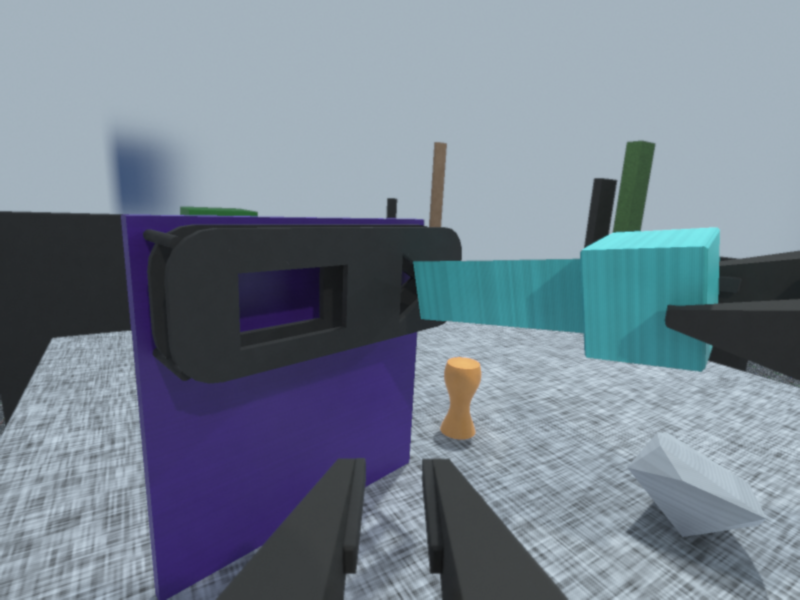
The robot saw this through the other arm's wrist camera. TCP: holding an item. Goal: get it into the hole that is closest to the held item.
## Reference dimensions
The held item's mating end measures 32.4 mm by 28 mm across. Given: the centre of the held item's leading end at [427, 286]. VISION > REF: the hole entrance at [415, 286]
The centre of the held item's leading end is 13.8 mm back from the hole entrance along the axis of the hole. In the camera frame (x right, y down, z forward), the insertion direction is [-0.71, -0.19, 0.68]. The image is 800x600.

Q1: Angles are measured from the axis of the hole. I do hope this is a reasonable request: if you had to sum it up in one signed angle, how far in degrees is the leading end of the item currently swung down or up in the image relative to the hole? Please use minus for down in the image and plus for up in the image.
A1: -9°
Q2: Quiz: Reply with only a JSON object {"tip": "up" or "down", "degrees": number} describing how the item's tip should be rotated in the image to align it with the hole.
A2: {"tip": "up", "degrees": 9}
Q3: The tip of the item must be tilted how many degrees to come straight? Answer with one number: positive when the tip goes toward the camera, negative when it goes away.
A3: -2°
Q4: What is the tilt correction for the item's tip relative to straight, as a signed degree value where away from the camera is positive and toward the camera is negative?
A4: +2°
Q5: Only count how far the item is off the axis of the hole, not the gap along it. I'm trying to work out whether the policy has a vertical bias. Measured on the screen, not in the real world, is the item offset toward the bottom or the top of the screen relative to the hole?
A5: Top
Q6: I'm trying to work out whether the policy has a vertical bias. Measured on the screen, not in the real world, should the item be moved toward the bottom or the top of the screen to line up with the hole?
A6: Bottom
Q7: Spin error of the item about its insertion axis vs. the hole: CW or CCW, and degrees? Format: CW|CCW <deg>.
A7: CCW 8
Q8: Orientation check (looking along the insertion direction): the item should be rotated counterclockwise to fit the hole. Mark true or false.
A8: False
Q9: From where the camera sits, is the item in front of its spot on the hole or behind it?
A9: in front
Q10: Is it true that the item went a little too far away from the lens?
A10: No
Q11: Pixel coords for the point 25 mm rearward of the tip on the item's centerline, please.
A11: [465, 287]
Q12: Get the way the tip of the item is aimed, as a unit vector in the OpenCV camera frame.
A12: [-0.76, -0.04, 0.65]
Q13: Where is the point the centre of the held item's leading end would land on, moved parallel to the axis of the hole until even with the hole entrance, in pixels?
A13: [409, 282]
